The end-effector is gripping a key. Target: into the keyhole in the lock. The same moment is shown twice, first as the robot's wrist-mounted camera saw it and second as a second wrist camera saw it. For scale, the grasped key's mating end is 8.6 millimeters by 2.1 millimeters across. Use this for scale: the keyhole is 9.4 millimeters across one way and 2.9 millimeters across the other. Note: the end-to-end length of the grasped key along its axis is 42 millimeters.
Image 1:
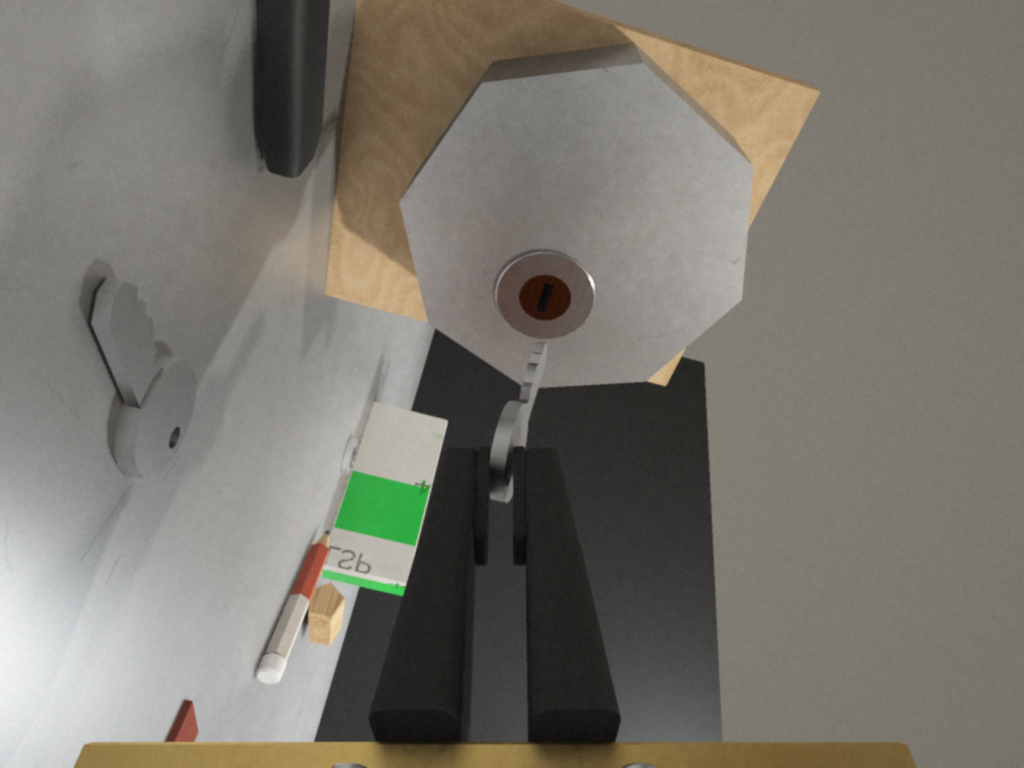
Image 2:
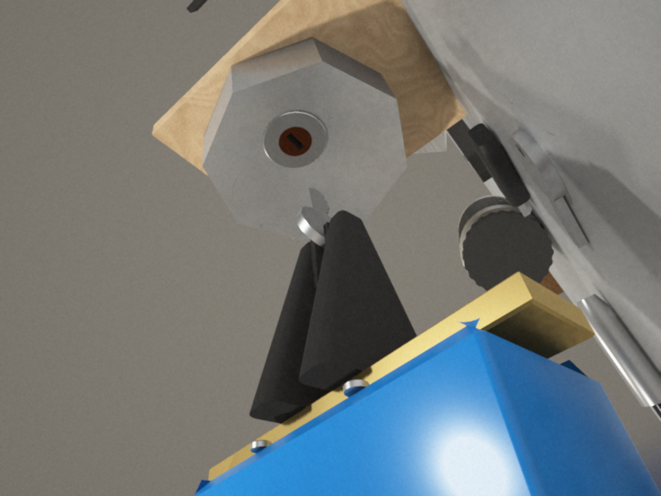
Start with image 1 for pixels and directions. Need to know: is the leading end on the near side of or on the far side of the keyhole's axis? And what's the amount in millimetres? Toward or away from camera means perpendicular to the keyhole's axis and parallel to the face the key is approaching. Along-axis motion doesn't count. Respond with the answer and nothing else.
near side, 5.0 mm
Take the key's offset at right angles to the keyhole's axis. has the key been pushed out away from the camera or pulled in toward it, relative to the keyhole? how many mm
pulled in toward the camera, 5.0 mm
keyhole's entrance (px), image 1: (545, 298)
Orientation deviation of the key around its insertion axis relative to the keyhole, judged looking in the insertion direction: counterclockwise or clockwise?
counterclockwise
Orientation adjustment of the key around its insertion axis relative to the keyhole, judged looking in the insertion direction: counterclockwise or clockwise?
clockwise
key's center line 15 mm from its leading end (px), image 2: (319, 208)
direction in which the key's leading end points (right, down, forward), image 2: [-0.13, -0.51, 0.85]
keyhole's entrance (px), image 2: (295, 141)
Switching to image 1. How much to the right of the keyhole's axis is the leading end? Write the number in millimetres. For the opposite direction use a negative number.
+0.3
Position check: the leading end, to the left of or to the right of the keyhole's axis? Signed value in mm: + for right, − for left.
+0.3
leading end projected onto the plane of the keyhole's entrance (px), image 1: (547, 282)
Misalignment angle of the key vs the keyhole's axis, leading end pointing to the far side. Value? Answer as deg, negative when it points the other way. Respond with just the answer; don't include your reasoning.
-12
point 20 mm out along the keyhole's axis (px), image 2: (301, 168)
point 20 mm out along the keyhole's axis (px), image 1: (542, 336)
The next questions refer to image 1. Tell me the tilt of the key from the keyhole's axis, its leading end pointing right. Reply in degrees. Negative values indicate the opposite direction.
+10
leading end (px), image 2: (315, 192)
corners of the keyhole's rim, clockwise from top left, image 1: (544, 282), (554, 285), (545, 313), (535, 310)
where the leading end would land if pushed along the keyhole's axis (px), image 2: (304, 147)
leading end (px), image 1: (542, 345)
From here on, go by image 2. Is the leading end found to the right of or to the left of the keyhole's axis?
right
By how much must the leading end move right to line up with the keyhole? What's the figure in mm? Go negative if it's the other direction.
-3.1
